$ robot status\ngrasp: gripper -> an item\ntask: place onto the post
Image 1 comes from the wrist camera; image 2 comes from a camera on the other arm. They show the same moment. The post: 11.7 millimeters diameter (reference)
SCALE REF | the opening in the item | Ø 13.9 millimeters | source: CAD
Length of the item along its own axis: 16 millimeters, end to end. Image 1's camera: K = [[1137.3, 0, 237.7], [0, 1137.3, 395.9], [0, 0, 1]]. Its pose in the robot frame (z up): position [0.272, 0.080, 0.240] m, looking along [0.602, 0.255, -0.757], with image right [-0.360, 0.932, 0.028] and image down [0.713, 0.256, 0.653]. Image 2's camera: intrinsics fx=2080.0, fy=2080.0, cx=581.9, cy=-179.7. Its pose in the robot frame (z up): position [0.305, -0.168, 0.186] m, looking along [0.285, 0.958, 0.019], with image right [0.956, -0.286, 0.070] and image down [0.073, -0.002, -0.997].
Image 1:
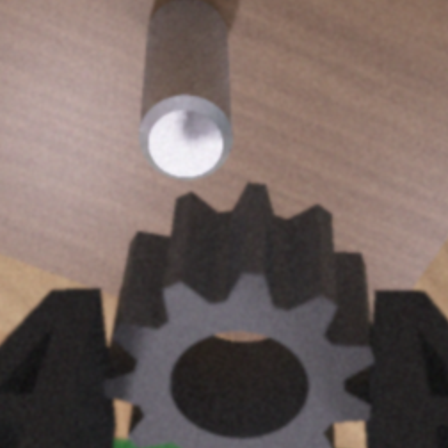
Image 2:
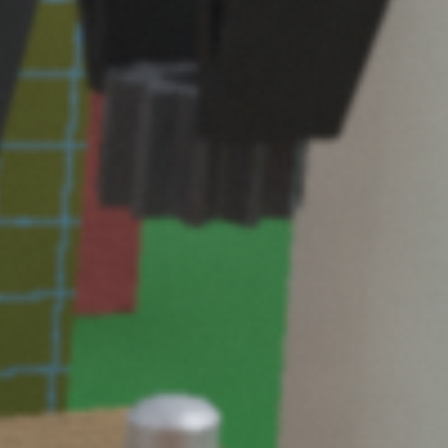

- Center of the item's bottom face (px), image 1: [243, 291]
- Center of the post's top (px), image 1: [185, 143]
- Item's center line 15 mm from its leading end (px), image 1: [239, 378]
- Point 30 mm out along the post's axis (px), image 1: [183, 284]
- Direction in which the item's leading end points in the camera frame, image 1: [0.03, -0.65, 0.76]
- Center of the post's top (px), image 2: [173, 405]
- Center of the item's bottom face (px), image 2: [198, 202]
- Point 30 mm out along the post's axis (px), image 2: [191, 171]
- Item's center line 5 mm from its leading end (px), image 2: [202, 165]
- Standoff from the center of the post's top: 24.6 mm
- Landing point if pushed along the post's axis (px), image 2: [185, 389]
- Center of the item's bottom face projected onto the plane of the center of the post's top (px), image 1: [237, 178]

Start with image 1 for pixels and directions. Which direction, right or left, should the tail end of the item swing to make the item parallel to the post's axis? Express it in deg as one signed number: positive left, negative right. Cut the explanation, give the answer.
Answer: -3

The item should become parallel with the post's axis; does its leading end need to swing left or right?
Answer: Left

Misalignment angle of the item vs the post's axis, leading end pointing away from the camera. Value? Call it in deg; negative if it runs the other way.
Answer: 0

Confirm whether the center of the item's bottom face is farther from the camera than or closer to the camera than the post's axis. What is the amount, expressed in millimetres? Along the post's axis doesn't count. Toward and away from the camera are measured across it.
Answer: Farther, 4.9 mm

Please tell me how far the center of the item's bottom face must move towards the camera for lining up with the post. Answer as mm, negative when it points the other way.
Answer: 4.9

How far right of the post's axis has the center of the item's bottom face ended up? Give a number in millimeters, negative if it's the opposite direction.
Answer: 6.4

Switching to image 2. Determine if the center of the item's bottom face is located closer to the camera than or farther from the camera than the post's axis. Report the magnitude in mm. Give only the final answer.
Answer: Farther, 7.9 mm

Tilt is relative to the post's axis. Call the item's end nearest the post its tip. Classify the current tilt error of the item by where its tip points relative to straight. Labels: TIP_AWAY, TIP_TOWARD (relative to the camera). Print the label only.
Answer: TIP_AWAY

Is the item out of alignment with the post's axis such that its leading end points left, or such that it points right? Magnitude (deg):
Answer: Left, 1°
